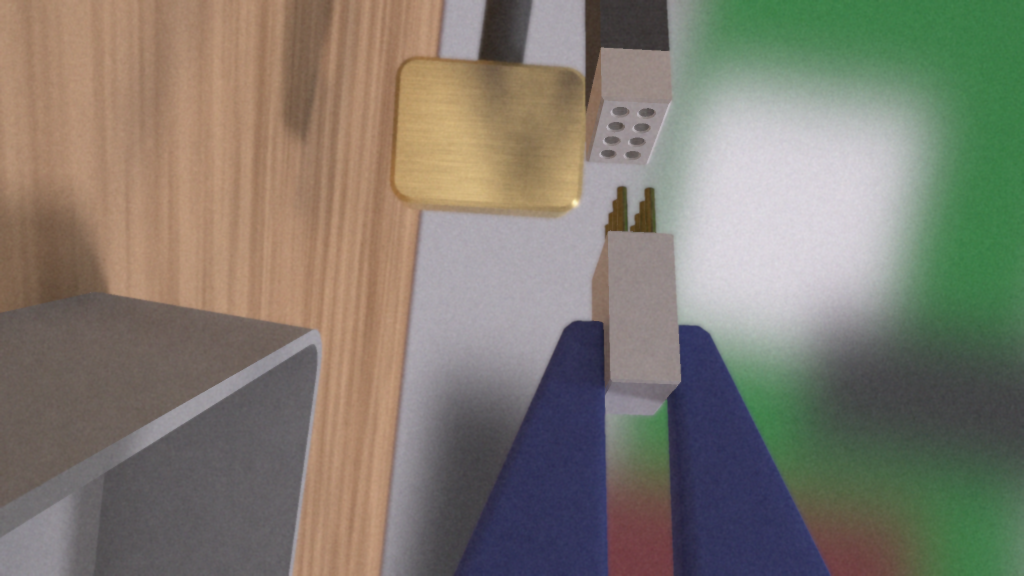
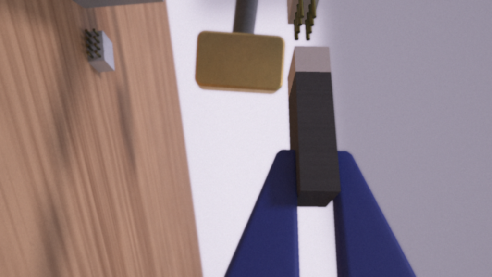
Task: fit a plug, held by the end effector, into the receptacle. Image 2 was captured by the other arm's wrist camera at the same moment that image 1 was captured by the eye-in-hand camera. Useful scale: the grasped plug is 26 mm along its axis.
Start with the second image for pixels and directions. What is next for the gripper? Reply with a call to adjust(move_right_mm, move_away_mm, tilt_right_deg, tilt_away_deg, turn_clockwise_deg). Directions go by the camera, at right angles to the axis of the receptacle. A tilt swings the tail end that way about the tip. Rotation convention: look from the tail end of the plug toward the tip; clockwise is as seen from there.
adjust(0.0, 0.0, 0, 0, 0)

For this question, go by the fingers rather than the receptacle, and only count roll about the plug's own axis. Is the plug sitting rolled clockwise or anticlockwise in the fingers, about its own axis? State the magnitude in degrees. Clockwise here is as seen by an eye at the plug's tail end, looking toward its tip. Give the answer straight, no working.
0°

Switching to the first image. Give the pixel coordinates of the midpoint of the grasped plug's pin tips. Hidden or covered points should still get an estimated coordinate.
(628, 208)

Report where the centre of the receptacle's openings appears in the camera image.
(626, 134)

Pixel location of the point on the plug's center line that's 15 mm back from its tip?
(631, 314)

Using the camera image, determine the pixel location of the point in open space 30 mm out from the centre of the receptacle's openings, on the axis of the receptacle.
(632, 342)

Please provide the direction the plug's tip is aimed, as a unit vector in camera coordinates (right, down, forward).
[0.03, -0.92, 0.38]

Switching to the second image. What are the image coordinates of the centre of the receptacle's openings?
(306, 62)

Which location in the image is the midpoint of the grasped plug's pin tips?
(304, 28)

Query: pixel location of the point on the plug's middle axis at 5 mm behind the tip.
(304, 14)

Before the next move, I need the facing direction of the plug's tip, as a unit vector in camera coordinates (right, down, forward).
[-0.01, 0.93, -0.37]

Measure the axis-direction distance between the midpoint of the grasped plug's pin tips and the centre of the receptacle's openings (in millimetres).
11.4

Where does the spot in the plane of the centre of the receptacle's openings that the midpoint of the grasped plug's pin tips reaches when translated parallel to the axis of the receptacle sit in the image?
(306, 62)

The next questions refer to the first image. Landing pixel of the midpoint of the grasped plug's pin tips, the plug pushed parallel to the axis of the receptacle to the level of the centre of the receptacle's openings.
(626, 134)

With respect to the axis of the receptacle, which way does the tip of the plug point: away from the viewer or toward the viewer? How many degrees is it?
0°
